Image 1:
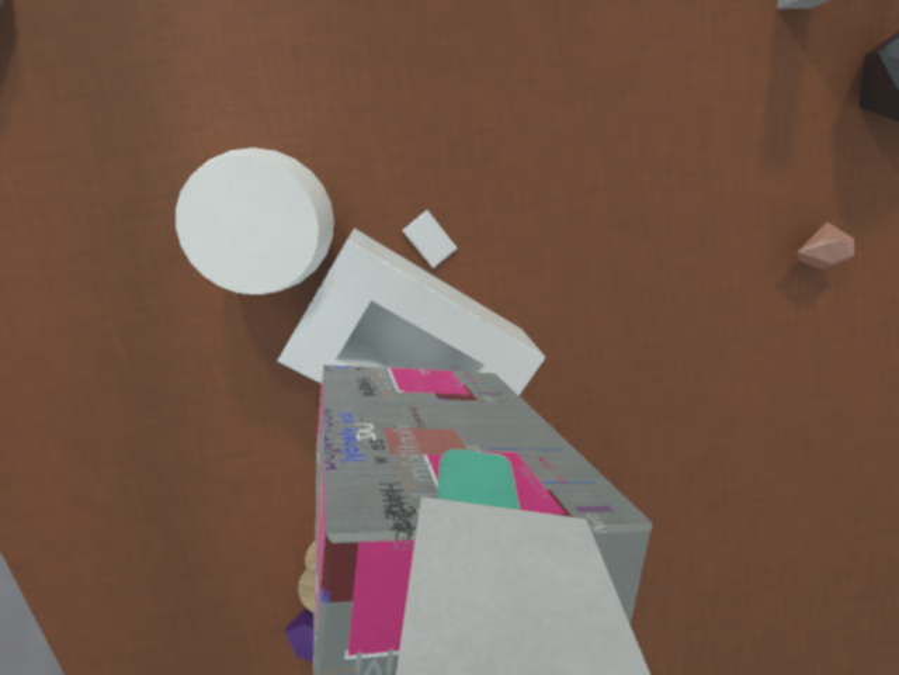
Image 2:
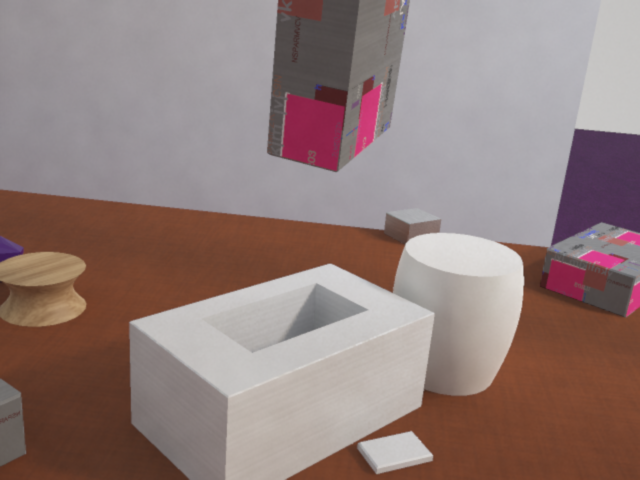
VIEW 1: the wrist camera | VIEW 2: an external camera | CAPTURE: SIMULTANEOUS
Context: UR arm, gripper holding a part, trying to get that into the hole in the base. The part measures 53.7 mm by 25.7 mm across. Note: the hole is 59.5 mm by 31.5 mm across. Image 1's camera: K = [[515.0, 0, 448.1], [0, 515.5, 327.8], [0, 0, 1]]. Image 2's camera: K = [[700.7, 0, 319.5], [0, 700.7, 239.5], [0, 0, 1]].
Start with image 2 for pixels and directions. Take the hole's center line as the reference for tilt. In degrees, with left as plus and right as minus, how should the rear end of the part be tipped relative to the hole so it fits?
+2°

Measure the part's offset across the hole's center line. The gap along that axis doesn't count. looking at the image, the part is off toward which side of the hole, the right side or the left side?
the right side

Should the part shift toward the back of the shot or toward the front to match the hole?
Toward the front

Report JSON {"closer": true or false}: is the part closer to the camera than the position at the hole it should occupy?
{"closer": false}

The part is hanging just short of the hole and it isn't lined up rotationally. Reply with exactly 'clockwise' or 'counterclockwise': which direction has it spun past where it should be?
counterclockwise

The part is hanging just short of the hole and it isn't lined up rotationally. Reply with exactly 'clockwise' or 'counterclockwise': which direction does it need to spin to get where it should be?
clockwise

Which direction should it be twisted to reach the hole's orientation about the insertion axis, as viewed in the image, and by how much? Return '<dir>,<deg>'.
clockwise,24

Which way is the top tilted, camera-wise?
Toward the camera.
